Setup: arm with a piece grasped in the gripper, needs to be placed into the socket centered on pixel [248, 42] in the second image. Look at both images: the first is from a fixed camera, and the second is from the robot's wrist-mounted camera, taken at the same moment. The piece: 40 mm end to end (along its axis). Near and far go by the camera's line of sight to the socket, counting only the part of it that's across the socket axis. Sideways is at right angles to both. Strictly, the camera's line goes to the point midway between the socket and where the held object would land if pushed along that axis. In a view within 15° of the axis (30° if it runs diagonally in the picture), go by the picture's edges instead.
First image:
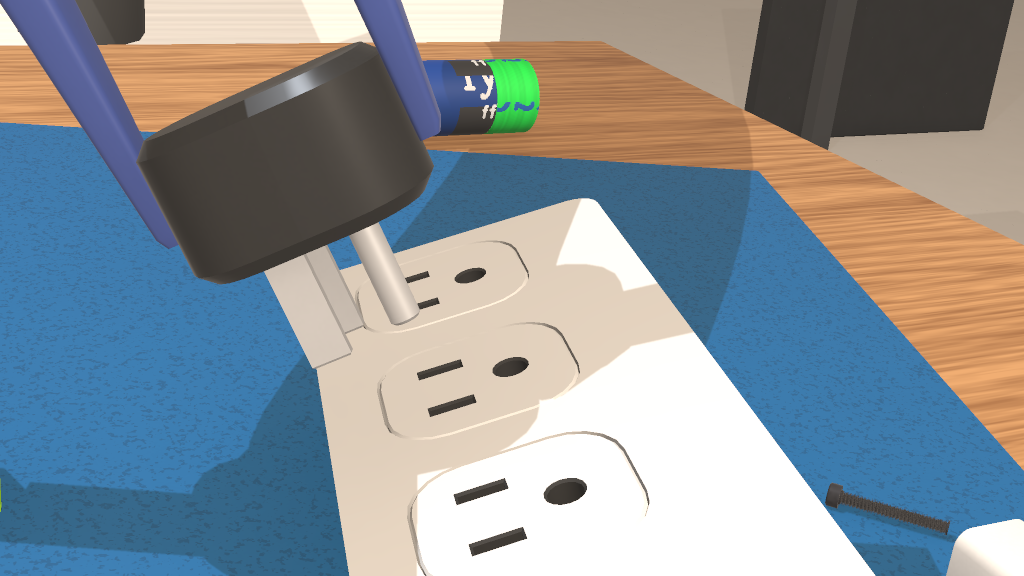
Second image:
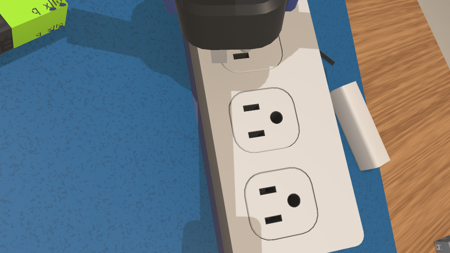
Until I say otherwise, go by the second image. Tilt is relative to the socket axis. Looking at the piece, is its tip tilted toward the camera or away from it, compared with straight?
toward
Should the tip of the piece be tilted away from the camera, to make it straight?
Yes
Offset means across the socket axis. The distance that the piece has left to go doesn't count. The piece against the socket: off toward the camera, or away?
toward the camera
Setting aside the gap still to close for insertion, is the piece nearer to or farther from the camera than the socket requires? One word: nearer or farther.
nearer
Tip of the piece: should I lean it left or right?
Left.
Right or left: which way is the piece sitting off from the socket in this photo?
left
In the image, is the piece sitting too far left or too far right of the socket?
Left
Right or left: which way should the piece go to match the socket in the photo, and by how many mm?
Right, 6 mm
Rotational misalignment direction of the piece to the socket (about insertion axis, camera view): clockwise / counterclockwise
clockwise
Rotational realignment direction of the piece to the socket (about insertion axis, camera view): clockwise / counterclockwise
counterclockwise
